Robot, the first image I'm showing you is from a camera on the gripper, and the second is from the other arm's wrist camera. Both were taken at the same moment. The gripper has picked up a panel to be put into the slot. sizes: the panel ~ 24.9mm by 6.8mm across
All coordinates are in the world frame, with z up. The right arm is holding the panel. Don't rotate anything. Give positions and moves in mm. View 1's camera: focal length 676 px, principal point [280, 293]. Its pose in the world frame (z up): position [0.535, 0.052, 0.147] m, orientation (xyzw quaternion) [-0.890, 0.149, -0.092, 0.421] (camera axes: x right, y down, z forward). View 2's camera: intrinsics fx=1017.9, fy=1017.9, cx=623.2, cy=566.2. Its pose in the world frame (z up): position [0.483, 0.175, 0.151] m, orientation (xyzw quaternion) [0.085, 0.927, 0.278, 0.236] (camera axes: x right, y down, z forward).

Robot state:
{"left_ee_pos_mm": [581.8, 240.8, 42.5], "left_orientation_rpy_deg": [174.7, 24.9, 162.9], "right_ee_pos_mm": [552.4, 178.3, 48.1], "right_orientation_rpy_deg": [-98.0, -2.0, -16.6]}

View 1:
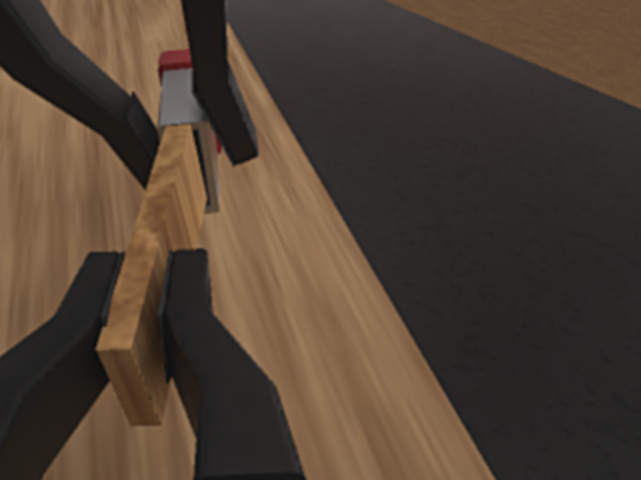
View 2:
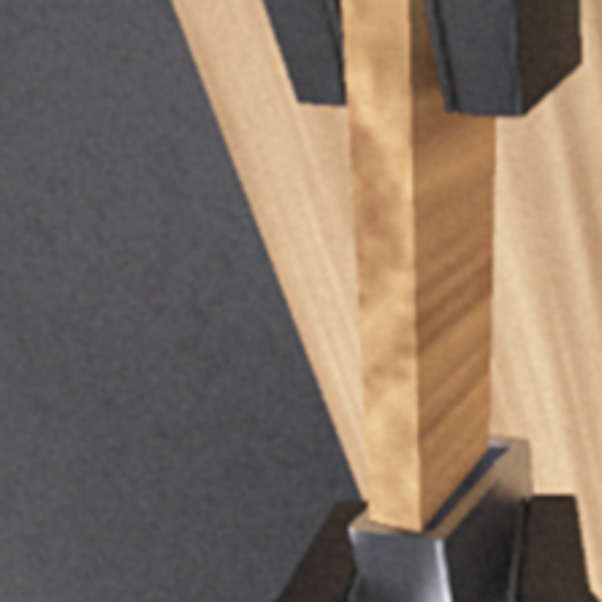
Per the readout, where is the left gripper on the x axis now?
581.8
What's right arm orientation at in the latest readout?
[-98.0, -2.0, -16.6]
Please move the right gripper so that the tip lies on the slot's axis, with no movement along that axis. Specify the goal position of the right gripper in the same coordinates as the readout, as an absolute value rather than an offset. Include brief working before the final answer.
Now at [552.4, 178.3, 48.1]
Move by [0.6, 0.1, -3.9]
x: 552.4 + 0.6 = 553.0
y: 178.3 + 0.1 = 178.4
z: 48.1 - 3.9 = 44.2
=> [553.0, 178.4, 44.2]
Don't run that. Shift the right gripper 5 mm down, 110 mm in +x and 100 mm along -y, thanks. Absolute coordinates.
[662.4, 78.3, 43.1]
